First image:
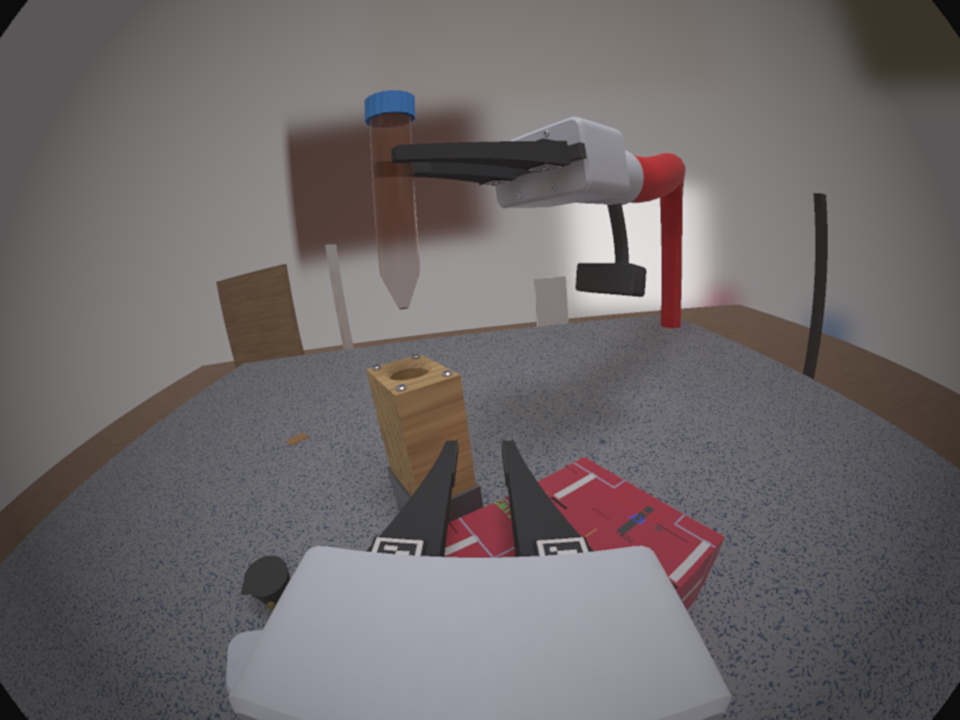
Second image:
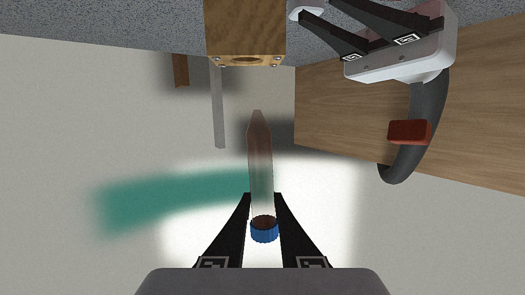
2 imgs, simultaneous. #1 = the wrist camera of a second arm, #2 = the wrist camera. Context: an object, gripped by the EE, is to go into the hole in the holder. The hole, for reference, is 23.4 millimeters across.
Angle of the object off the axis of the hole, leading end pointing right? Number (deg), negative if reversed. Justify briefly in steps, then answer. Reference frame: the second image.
Leading end at (256, 109)
50 mm back along its center line: (260, 166)
If it were straight, that would be at (258, 165)
The difference has a component of 2.2 px right
At about 1.11 px/mm, that's 2.2 / 1.11 = 2.0 mm
Its rear end leans asin(2.0 / 50) = 2° that way, so its leading end points left
Answer: -2
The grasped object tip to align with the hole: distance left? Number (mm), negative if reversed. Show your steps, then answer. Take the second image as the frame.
Leading end at (256, 109), hole at (246, 61)
Gap along the axis ≈ 38.6 mm
Pushed straight in, it lands at (255, 60)
Its miss has a component of 9.2 px right
Scale that way ≈ 1.24 px/mm
Offset = 9.2 / 1.24 = 7.4 mm
Answer: 7.4
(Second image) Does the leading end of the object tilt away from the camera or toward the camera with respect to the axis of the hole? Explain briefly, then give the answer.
If it were straight, the object would be seen about 91° from end-on
It's seen about 90° from end-on
Its rear end leans 91 - 90 = 1° toward the camera, so its leading end points away from the camera
Answer: away
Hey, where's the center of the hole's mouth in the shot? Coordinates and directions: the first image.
(408, 371)
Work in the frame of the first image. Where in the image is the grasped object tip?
(403, 308)
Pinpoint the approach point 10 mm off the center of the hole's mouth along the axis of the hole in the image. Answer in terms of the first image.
(406, 355)
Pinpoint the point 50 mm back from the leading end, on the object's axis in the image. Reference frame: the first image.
(395, 216)
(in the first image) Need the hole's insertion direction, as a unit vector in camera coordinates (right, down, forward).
[0.10, 0.94, 0.32]
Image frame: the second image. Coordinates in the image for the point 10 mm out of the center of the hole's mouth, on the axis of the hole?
(246, 74)
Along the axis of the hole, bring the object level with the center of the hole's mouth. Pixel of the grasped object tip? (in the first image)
(414, 374)
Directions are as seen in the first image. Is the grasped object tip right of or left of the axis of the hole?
right
